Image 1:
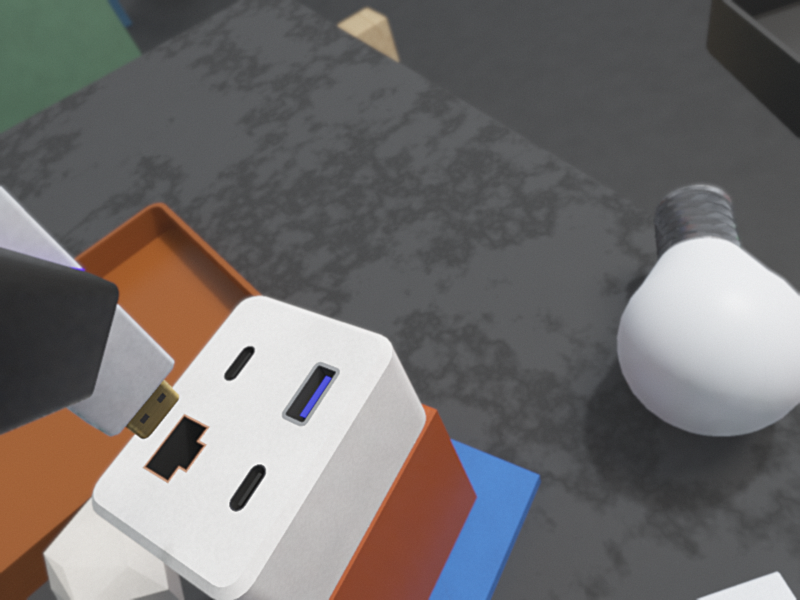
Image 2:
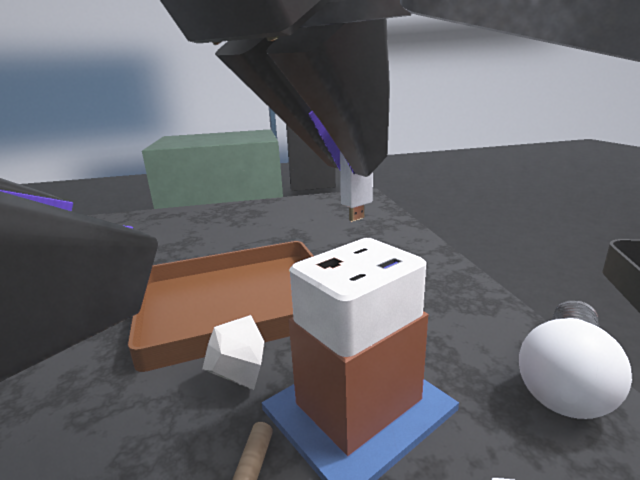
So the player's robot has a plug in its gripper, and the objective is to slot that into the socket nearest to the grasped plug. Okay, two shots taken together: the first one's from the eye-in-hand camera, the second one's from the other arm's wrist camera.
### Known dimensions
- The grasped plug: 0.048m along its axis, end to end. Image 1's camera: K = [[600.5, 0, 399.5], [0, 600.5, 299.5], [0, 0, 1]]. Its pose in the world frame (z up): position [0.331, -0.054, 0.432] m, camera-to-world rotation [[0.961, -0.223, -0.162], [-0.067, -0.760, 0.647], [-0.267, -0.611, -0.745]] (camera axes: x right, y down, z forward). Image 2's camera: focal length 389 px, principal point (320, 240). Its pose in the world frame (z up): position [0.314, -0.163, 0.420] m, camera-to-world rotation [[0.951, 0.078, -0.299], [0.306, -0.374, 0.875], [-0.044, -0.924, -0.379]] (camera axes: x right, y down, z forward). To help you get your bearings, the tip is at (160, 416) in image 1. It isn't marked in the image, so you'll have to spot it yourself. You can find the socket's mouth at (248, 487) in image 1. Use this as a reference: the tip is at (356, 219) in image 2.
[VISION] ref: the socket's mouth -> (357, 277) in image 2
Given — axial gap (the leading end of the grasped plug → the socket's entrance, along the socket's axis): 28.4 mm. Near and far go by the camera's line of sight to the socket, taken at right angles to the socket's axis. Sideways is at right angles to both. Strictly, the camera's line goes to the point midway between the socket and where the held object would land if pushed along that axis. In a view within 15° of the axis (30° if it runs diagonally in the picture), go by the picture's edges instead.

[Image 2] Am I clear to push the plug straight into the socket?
Yes. It's lined up and straight, so push it straight in.
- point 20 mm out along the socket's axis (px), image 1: (191, 440)
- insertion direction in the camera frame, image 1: [0.27, 0.61, 0.75]
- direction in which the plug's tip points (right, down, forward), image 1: [0.26, 0.62, 0.74]
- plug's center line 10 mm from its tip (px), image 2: (356, 196)
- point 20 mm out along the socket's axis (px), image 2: (357, 237)
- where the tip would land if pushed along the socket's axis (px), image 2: (357, 277)
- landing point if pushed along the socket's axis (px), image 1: (246, 487)
